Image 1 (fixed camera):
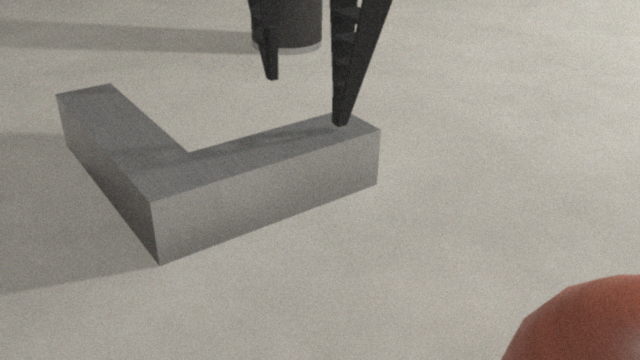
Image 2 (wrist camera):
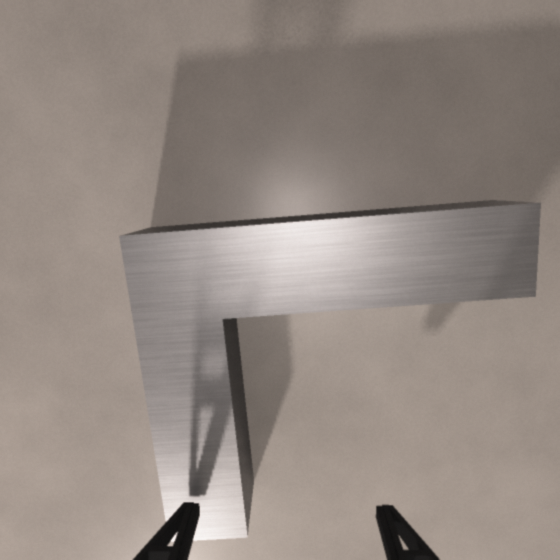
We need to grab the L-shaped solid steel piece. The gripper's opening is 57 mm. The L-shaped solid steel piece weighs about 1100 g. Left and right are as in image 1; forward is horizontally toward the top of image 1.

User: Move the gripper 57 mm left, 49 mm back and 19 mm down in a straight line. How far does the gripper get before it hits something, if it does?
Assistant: About 12 mm
